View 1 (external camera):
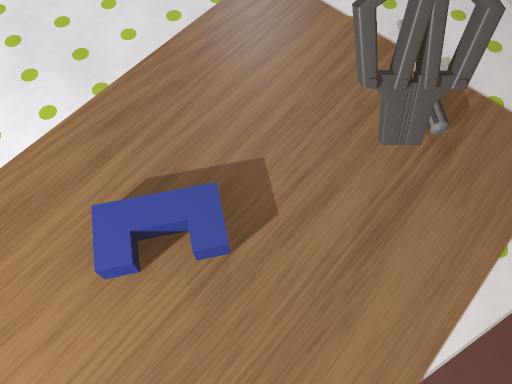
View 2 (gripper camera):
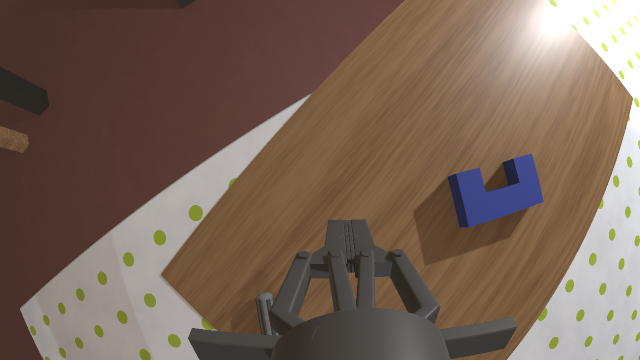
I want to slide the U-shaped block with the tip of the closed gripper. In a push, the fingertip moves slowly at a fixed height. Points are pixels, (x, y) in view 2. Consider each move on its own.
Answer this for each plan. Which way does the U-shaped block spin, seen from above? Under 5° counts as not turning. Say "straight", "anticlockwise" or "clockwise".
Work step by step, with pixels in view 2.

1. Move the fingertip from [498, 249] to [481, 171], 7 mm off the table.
Center of mass: [498, 193]
Looking along the push, its line passes 11 mm left of the center of mass.
Pushing on the left turns it clockwise.
Answer: clockwise

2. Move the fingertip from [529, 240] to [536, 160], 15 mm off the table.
Center of mass: [498, 193]
Looking along the push, its line passes 39 mm right of the center of mass.
Pushing on the right turns it counterclockwise.
Answer: anticlockwise

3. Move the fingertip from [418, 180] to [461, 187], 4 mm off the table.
Center of mass: [498, 193]
The line of the push goes through the center of mass.
That leaves almost no lever to turn it.
Answer: straight

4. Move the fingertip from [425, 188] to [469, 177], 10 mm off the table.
Center of mass: [498, 193]
Looking along the push, its line passes 21 mm left of the center of mass.
Pushing on the left turns it clockwise.
Answer: clockwise

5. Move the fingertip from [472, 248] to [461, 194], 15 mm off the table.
Center of mass: [498, 193]
Looking along the push, its line passes 40 mm left of the center of mass.
Pushing on the left turns it clockwise.
Answer: clockwise
